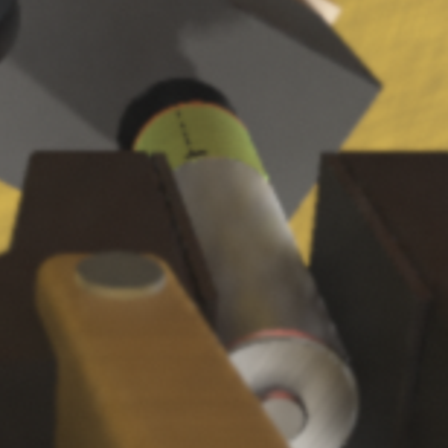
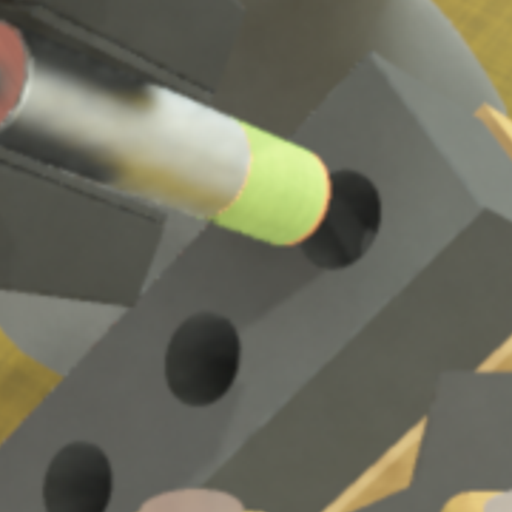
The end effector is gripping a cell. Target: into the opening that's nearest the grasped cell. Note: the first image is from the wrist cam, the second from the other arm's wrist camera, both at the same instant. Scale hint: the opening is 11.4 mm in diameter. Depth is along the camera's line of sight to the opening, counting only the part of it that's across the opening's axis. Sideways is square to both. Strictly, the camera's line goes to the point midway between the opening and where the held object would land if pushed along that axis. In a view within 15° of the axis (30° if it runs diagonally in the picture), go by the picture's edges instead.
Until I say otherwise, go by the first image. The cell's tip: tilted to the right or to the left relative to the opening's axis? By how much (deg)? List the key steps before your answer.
Tip at (191, 158)
30 mm back along its center line: (240, 308)
If it were straight, that would be at (255, 309)
The difference has a component of 12.6 px to the left
At about 14.64 px/mm, that's 12.6 / 14.64 = 0.9 mm
Its tail end leans asin(0.9 / 30) = 2° that way, so its tip points to the right
Final answer: right, 2°
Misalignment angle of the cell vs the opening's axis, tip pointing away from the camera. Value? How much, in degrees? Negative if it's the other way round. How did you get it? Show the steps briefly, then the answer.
If it were straight, the cell would be seen about 22° from end-on
It's seen about 21° from end-on
Its tail end leans 22 - 21 = 1° nearer to the camera, so its tip points further from the camera
Final answer: 1
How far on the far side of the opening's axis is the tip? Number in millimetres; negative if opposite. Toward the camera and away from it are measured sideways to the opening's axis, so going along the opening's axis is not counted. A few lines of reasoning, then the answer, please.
The first image: tip at (191, 158), opening at (177, 136)
The second image: tip at (291, 198), opening at (338, 219)
Let g be the gap along the axis, d the offset away from the first image's camera, and s the offset to the right in the first image
s ≈ 0.4 mm
In the first image it looks 2.3 mm out along the axis: 0.36 g + 0.93 d = 2.3
In the second image it looks 5.6 mm out along the axis: 0.61 g - 0.7 d + 0.36 s = 5.6
Solving: g = 8.2 mm, d = -0.7 mm
Final answer: -0.7
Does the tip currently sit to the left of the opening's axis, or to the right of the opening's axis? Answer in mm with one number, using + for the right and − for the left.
0.4
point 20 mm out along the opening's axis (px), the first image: (211, 219)
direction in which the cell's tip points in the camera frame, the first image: [0.03, -0.42, 0.91]
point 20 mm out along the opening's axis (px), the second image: (228, 169)
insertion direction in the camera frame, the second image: [0.54, 0.11, 0.83]
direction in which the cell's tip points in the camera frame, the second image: [0.56, 0.08, 0.83]
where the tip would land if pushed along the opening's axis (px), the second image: (333, 217)
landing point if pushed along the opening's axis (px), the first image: (179, 127)
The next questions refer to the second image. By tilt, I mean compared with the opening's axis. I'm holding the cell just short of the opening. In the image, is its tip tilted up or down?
Up
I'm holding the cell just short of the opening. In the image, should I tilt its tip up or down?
Down
